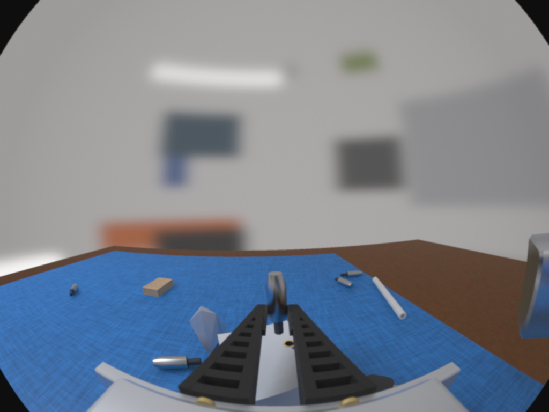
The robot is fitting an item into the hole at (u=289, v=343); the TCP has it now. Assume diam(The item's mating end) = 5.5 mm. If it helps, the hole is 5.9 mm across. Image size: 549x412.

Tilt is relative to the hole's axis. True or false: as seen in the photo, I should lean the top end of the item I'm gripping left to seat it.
False
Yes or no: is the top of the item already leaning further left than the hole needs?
yes
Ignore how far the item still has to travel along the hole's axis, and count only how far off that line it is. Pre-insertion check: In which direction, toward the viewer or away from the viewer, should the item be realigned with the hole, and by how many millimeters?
Away from the viewer, 7.9 mm
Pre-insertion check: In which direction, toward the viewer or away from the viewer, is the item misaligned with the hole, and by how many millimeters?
Toward the viewer, 7.9 mm
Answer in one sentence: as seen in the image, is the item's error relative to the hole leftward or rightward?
Its error is leftward.
